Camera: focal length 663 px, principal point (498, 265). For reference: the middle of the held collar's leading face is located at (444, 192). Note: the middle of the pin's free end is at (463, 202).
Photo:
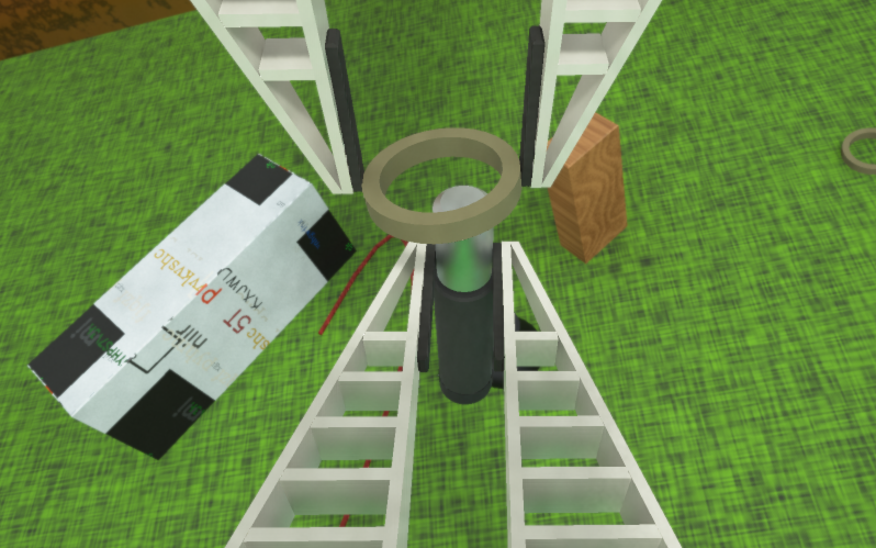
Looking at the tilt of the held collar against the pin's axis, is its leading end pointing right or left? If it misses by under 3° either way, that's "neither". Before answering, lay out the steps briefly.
Leading end at (444, 192)
10 mm back along its center line: (436, 145)
If it were straight, that would be at (442, 150)
The difference has a component of 6.6 px left
At about 6.01 px/mm, that's 6.6 / 6.01 = 1.1 mm
Its back end leans asin(1.1 / 10) = 6° that way, so its leading end points right
Answer: Right
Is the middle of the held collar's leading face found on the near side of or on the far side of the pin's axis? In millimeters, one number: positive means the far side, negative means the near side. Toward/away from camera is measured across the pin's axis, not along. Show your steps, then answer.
Leading end at (444, 192), pin at (463, 202)
Gap along the axis ≈ 5.9 mm
Pushed straight on, it lands at (445, 214)
Its miss has a component of 12.4 px to the near side
Scale that way ≈ 3.94 px/mm
Offset = 12.4 / 3.94 = 3.1 mm
Answer: -3.1
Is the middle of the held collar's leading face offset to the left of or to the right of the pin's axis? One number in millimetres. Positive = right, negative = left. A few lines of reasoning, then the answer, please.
Leading end at (444, 192), pin at (463, 202)
Gap along the axis ≈ 5.9 mm
Pushed straight on, it lands at (445, 214)
Its miss has a component of 18.4 px left
Scale that way ≈ 5.37 px/mm
Offset = 18.4 / 5.37 = 3.4 mm
Answer: -3.4
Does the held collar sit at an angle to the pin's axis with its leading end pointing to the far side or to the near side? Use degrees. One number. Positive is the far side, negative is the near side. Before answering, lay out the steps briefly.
Leading end at (444, 192)
10 mm back along its center line: (436, 145)
If it were straight, that would be at (442, 150)
The difference has a component of 5.4 px to the far side
At about 4.07 px/mm, that's 5.4 / 4.07 = 1.3 mm
Its back end leans asin(1.3 / 10) = 7° that way, so its leading end points to the near side
Answer: -7
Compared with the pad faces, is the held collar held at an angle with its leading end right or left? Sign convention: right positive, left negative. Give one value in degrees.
6
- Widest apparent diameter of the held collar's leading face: 155 px
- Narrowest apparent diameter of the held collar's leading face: 95 px
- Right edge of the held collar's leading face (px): (521, 183)
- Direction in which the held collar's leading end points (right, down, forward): [0.09, 0.71, 0.70]
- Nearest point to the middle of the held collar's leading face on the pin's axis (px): (463, 179)
